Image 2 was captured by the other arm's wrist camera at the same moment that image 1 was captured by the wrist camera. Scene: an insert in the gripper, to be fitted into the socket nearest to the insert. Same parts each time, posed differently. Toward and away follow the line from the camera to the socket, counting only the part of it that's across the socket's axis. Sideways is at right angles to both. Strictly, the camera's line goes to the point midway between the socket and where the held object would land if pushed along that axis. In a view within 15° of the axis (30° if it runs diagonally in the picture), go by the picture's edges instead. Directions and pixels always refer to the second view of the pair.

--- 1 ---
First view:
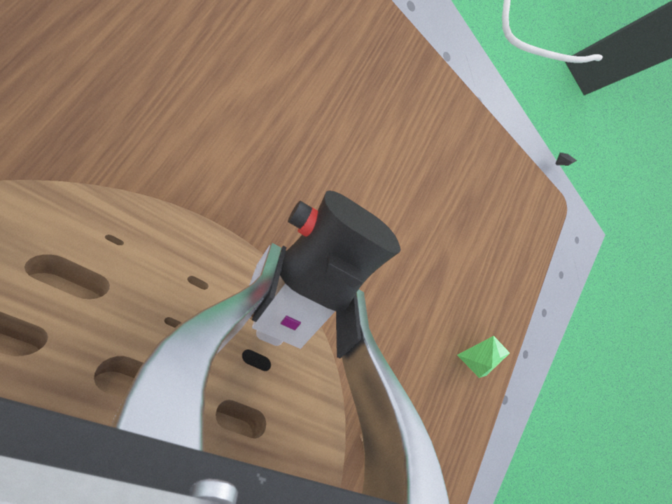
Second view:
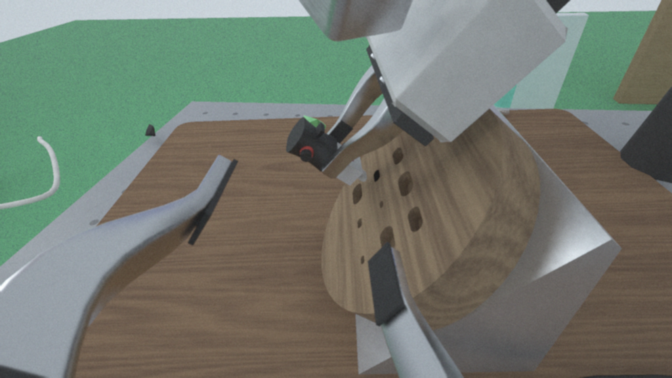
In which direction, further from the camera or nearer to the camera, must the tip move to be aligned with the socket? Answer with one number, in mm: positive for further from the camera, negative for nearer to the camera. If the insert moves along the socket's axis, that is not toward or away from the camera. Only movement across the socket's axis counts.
-2.5
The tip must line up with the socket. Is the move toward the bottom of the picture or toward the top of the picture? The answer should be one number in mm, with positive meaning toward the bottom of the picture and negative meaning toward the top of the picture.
-5.4
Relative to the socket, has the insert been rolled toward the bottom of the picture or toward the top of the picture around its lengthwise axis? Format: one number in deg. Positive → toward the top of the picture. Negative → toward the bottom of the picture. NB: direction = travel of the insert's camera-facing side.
-0.1
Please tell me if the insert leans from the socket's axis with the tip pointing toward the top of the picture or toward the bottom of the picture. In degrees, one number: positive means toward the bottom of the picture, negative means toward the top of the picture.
-2.0
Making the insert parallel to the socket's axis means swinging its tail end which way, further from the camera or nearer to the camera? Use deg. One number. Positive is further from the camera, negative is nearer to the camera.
3.5
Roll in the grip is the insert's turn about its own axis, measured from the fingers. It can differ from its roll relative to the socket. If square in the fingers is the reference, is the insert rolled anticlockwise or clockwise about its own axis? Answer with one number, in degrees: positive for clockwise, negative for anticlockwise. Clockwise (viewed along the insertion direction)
0.1
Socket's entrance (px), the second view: (376, 175)
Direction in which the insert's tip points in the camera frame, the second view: [0.78, 0.44, 0.43]
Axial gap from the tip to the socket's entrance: 6.0 mm

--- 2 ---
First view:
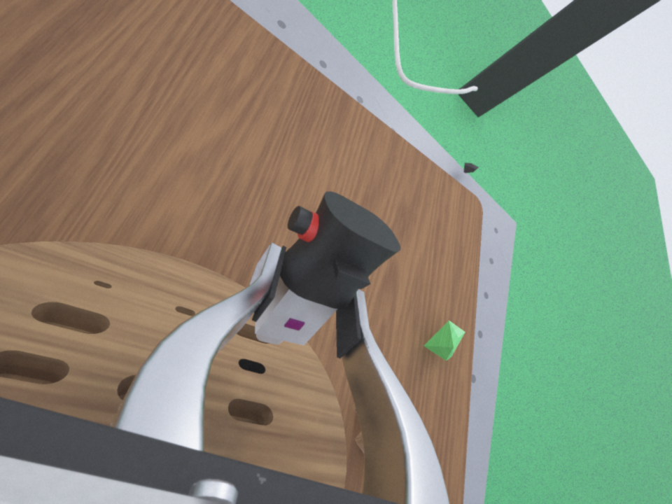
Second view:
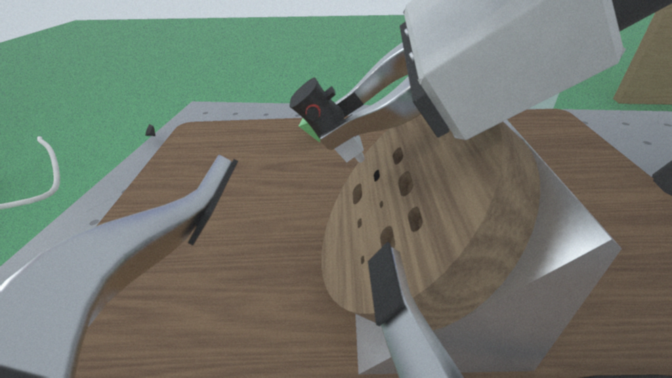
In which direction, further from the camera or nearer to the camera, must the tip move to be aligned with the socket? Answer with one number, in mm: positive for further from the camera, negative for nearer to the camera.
5.1
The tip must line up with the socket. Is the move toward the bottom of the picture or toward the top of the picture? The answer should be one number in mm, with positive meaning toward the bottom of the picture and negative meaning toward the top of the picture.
3.8
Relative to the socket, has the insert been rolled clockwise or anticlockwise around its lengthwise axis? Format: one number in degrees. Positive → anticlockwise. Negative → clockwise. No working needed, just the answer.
4.7
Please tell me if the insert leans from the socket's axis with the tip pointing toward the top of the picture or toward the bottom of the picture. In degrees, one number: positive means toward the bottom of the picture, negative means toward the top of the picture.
11.8
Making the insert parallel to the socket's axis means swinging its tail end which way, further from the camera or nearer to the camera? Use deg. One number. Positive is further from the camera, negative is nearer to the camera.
5.9
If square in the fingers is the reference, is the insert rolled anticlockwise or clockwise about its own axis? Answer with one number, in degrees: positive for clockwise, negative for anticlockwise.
-11.3
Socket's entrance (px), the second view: (376, 175)
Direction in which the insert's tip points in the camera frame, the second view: [0.62, 0.61, 0.49]
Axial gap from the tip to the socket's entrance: 19.1 mm

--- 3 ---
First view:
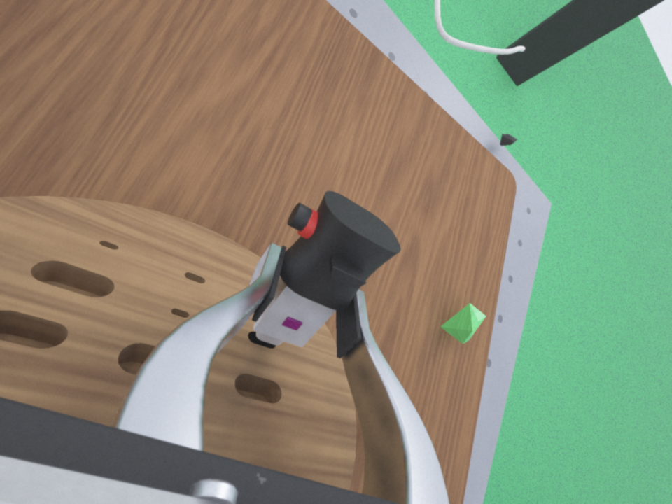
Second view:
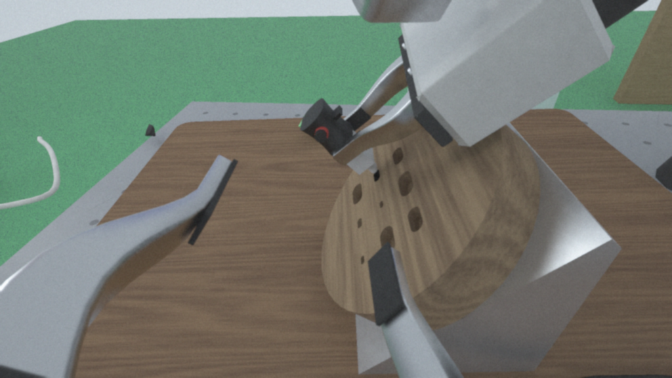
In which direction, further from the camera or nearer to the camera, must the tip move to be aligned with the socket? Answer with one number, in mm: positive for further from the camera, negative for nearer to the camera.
1.5
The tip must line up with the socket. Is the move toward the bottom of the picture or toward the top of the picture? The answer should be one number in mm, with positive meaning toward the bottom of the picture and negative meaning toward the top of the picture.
3.2
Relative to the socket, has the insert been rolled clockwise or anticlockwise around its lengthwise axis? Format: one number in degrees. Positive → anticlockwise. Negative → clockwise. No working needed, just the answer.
-1.4
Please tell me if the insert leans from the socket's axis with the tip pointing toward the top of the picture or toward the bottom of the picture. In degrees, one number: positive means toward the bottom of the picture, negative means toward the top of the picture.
5.3
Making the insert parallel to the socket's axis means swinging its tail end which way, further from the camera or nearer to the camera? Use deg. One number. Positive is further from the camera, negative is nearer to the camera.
3.1
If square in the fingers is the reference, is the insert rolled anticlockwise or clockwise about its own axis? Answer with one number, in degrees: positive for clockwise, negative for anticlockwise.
-4.6
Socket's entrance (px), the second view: (376, 175)
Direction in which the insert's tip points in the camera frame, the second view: [0.71, 0.55, 0.44]
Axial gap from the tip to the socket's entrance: 5.3 mm

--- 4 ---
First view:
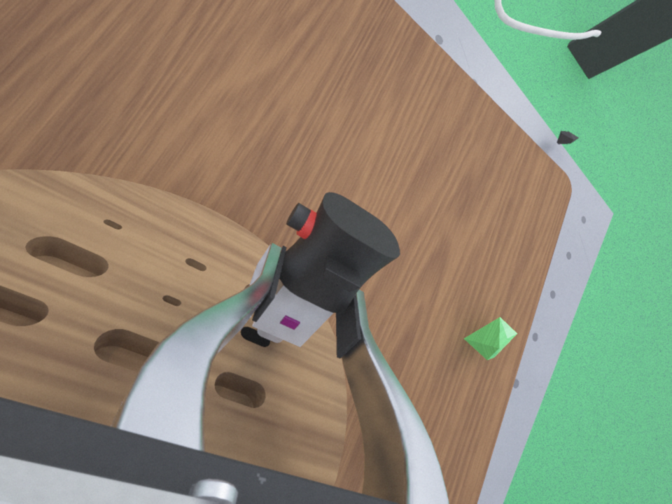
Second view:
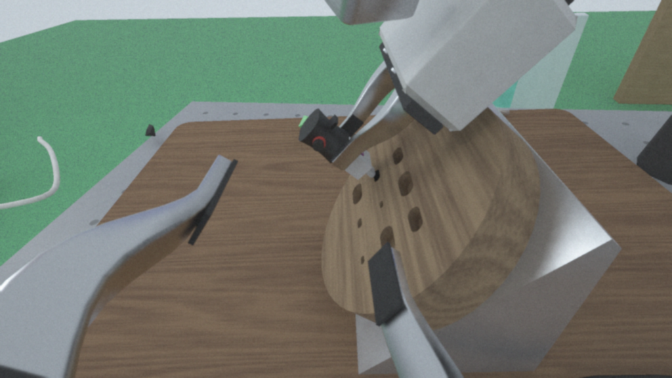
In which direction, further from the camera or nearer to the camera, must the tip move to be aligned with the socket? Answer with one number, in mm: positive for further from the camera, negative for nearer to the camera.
-4.9
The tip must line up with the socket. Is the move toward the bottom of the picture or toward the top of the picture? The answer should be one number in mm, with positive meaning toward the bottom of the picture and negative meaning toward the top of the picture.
0.1
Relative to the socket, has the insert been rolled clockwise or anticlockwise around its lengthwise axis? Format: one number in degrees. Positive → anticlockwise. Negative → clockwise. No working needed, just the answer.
-0.6
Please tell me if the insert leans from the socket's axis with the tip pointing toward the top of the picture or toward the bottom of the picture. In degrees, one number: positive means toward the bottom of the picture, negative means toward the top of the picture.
2.4
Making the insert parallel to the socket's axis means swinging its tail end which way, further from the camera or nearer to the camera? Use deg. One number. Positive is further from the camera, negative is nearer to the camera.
2.5
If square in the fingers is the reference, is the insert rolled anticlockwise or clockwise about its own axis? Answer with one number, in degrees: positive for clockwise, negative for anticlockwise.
0.6
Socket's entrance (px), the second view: (376, 175)
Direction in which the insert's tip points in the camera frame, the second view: [0.75, 0.51, 0.43]
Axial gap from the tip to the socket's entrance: 1.5 mm

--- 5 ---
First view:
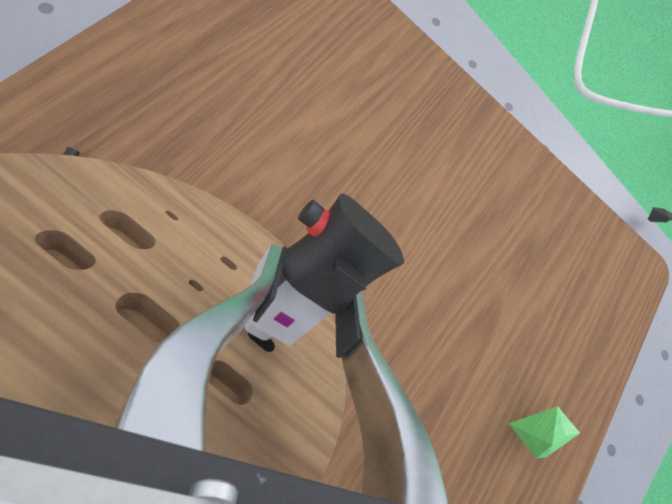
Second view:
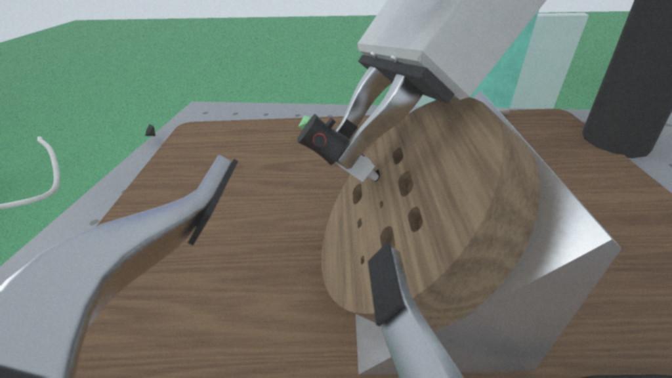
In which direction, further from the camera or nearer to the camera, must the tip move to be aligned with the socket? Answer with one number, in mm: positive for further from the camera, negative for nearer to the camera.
3.1
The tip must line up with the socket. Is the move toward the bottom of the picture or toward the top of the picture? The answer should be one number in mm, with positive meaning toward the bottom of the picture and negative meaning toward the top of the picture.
-1.2
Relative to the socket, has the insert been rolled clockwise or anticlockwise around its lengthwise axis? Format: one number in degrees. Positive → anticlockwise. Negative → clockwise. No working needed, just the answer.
18.4
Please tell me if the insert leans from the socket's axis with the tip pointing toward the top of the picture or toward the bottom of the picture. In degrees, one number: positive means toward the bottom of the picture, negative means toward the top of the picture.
1.0
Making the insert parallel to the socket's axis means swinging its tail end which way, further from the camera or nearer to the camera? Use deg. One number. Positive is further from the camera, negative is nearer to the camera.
-5.3
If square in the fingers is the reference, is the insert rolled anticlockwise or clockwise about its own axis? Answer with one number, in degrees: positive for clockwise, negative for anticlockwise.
0.0
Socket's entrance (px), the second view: (376, 175)
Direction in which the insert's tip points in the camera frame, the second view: [0.79, 0.53, 0.30]
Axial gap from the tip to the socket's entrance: 1.7 mm
